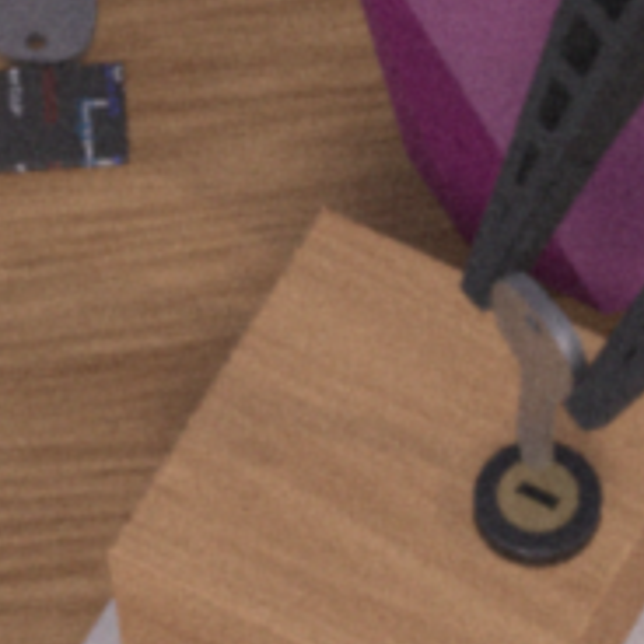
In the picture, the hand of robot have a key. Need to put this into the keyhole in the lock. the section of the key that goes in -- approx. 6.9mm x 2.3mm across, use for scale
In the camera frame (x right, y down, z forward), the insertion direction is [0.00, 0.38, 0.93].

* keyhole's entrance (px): (537, 495)
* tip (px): (532, 461)
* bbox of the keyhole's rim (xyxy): [514, 479, 561, 511]
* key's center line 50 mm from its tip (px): (542, 305)
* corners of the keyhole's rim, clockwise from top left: (521, 479), (561, 498), (554, 511), (514, 492)
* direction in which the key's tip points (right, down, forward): [0.00, 0.38, 0.93]
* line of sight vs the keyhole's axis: 27°
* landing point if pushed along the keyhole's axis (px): (532, 462)
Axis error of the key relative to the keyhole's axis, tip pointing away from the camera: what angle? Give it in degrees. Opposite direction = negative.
0
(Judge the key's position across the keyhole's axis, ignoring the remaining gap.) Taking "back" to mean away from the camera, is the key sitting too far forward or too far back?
too far back
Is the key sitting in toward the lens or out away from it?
out
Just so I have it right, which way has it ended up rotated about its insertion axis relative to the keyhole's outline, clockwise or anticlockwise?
Clockwise
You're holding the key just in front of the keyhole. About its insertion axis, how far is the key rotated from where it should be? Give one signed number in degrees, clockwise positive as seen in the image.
+25°
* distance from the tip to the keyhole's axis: 6.1 mm
